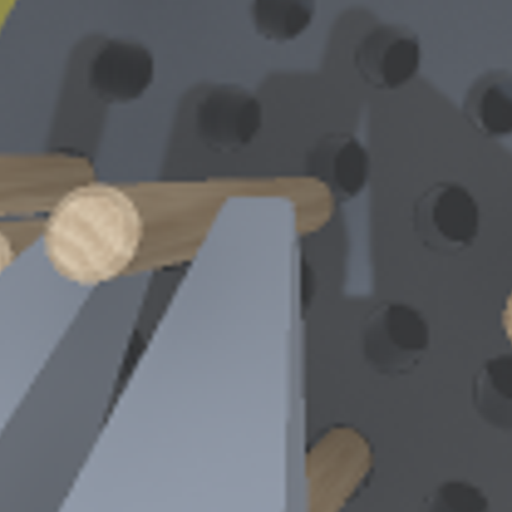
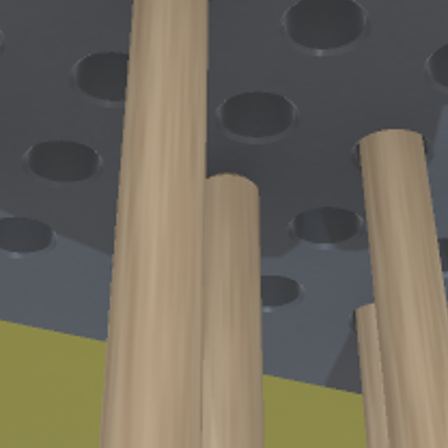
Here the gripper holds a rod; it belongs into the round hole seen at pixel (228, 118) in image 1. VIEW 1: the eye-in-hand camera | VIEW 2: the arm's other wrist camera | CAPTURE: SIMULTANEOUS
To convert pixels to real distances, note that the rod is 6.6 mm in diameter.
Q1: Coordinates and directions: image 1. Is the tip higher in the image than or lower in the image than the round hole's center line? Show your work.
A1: Tip at [307, 204], round hole at [228, 118]
Gap along the axis ≈ 1.5 mm
Pushed straight in, it lands at [310, 204]
Its miss has a component of 86.1 px toward the bottom of the picture
Scale that way ≈ 8.16 px/mm
Offset = 86.1 / 8.16 = 10.6 mm
Final answer: lower
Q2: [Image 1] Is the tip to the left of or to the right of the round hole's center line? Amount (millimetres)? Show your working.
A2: Tip at [307, 204], round hole at [228, 118]
Gap along the axis ≈ 1.5 mm
Pushed straight in, it lands at [310, 204]
Its miss has a component of 87.2 px right
Scale that way ≈ 7.91 px/mm
Offset = 87.2 / 7.91 = 11.0 mm
Final answer: 11.0 mm right
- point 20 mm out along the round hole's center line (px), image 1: [177, 111]
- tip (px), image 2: [227, 187]
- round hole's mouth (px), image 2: [326, 229]
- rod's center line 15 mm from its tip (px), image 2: [226, 326]
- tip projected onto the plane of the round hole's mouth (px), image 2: [227, 174]
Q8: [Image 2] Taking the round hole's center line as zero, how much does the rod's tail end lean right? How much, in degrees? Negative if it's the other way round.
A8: 0
